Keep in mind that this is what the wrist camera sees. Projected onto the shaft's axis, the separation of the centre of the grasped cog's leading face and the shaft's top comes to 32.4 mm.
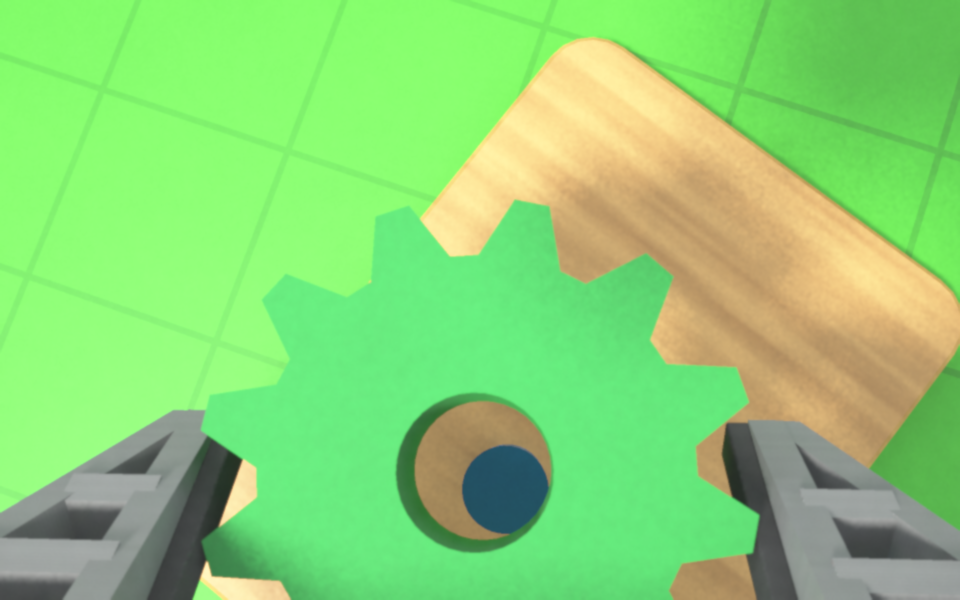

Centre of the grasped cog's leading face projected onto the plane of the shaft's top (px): (492, 461)
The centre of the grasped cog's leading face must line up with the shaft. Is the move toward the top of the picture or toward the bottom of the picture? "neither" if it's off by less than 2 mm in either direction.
Down
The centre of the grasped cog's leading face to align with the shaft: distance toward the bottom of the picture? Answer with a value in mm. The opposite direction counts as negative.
+3.6
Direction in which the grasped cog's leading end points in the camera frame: [0.05, 0.15, 0.99]
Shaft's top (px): (505, 489)
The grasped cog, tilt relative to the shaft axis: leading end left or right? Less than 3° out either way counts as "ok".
ok
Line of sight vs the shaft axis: 3.1°
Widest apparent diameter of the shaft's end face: 88 px
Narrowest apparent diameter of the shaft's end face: 86 px
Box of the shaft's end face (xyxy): [461, 445, 548, 533]
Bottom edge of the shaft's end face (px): (505, 533)
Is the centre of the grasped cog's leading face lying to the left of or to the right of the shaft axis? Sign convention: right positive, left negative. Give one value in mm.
-1.6
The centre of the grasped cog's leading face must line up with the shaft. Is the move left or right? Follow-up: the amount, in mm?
1.6 mm right
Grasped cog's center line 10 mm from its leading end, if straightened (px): (478, 473)
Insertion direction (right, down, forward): [0.04, 0.13, 0.99]
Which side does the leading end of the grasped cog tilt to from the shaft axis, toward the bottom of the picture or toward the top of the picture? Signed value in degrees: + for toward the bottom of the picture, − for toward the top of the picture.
+1.2
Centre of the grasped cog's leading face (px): (482, 469)
